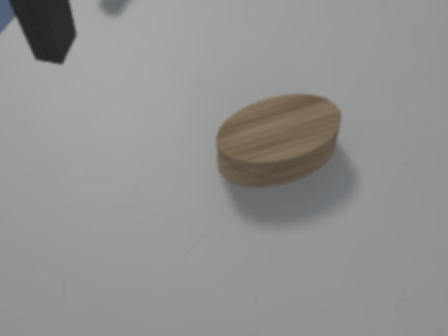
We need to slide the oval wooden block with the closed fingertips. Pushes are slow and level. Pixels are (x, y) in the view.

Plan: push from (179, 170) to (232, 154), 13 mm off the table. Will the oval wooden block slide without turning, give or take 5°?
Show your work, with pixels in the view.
In the view, it goes mostly right.
The center of mass is at (278, 140).
The push's line passes through the center of mass.
Pushing right, through the center of mass, slides it with almost no turn.
Answer: Yes
